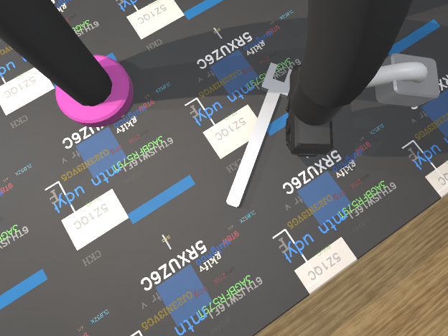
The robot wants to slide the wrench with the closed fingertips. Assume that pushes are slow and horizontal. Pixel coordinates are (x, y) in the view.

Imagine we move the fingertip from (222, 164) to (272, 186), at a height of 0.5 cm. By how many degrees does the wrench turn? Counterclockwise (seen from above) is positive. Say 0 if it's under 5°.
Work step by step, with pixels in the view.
In the view, it goes mostly right.
The center of mass is at (261, 127).
The push's line passes below the center of mass.
Pushing right, below the center of mass, turns it counterclockwise.
Answer: 29
